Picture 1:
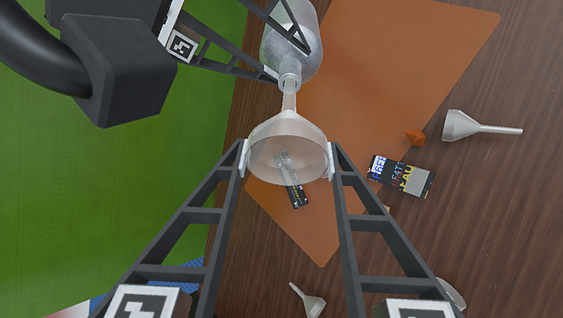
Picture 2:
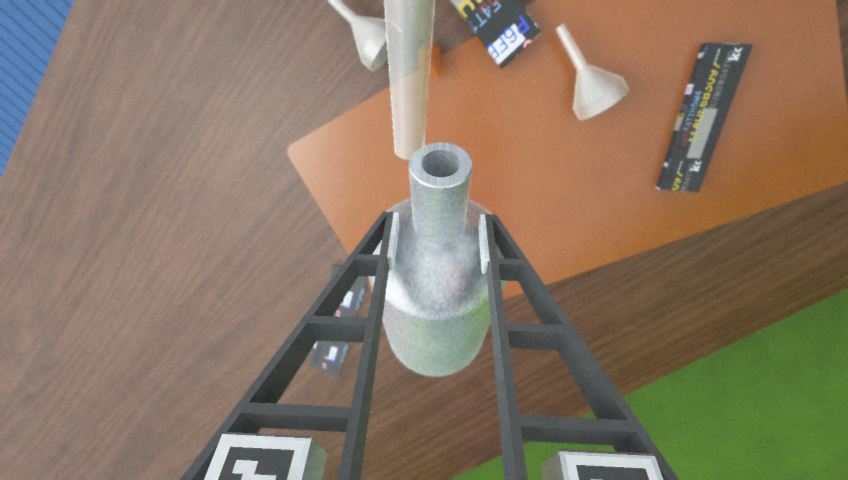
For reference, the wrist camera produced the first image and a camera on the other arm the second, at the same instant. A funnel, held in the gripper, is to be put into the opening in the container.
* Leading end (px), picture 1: (290, 79)
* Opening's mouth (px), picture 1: (289, 84)
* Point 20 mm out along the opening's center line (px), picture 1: (289, 101)
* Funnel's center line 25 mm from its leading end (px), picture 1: (289, 104)
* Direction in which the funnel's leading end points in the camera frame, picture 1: [0.05, -0.79, 0.61]
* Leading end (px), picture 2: (409, 150)
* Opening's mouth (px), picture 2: (440, 163)
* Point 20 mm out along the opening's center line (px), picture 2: (443, 90)
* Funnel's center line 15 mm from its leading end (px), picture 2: (409, 86)
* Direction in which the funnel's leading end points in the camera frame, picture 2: [-0.04, 0.58, 0.81]
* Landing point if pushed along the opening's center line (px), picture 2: (411, 178)
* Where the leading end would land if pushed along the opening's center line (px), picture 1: (290, 72)
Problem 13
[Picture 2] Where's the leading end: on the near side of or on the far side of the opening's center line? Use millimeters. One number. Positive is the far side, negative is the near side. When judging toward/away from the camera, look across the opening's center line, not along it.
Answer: -5.1
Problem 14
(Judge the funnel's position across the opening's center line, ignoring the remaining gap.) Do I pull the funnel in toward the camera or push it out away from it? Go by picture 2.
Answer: Push it out away from the camera, 5.1 mm.
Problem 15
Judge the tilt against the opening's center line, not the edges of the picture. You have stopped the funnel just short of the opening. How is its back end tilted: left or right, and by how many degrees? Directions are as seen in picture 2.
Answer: Right, 3°
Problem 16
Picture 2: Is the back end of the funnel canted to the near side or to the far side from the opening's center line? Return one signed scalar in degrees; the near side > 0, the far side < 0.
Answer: -2
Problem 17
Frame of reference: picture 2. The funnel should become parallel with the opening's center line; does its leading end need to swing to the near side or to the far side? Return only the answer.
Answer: Far side
